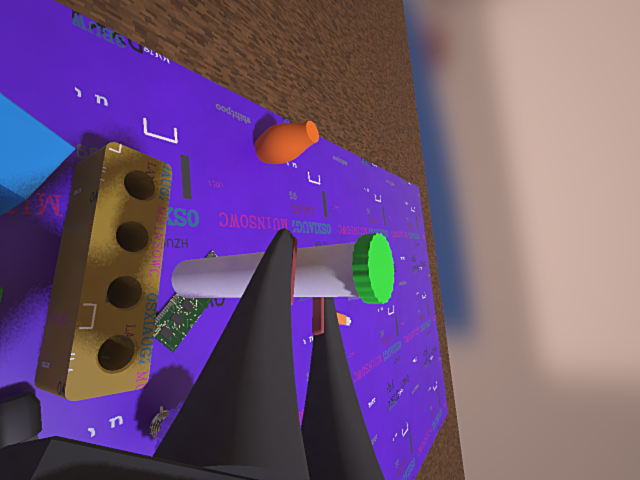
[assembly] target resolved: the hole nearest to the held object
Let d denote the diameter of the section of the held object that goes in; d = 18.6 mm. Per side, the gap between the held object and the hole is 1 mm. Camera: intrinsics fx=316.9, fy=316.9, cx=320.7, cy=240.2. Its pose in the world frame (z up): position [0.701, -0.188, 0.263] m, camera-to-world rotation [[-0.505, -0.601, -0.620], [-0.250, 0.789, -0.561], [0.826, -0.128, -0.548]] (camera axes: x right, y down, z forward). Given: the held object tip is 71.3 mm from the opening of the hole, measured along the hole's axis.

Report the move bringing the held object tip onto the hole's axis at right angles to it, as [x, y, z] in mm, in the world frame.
[-5.8, 0.9, 0.0]

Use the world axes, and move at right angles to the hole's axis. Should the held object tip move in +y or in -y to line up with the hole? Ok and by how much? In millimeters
1 mm +y

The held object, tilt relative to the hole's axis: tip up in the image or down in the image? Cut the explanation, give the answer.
up

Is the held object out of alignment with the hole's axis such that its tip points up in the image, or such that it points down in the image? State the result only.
up

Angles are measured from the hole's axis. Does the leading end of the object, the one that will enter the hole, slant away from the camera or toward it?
toward

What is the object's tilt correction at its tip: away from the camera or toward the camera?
The tip needs 2° away from the camera.

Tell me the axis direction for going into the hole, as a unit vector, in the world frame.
[0.00, 0.00, -1.00]

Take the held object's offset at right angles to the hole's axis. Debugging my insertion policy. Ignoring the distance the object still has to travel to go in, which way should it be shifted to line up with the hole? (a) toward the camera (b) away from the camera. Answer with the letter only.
b

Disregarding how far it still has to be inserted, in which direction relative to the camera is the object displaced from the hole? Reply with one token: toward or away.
toward
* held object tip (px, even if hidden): x=187, y=278
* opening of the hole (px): x=126, y=292
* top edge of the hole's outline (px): x=125, y=275
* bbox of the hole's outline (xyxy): [108, 275, 143, 308]
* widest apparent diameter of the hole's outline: 36 px
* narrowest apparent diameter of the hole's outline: 32 px
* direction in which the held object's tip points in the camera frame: [-0.85, 0.10, 0.52]
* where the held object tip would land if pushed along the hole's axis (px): x=119, y=286
